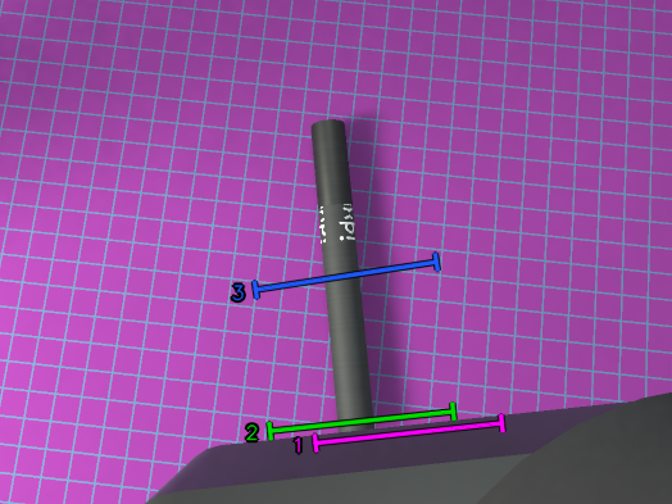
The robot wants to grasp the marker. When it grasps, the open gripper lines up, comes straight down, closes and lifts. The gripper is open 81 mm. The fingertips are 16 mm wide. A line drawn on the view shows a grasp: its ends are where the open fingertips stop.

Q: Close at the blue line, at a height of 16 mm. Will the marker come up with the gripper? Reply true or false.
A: false
